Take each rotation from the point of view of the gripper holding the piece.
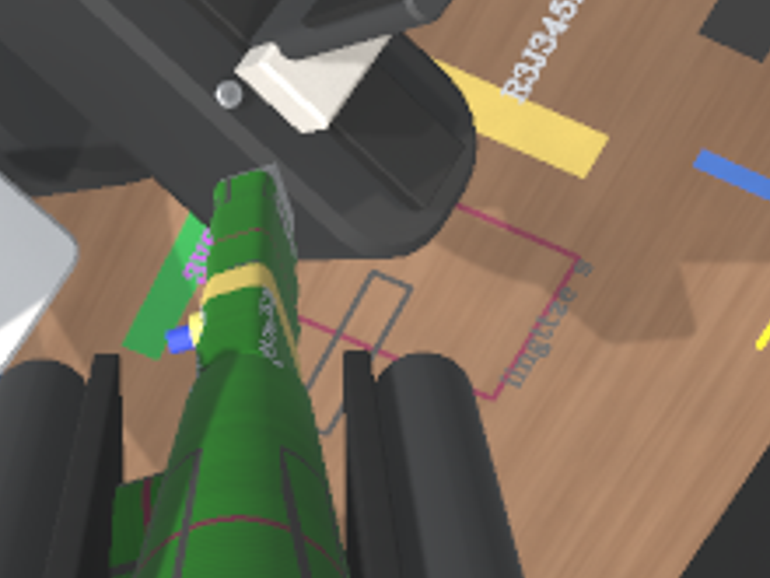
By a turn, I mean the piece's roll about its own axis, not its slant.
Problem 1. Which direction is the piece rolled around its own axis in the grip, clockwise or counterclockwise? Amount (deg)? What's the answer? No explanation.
17 degrees counterclockwise
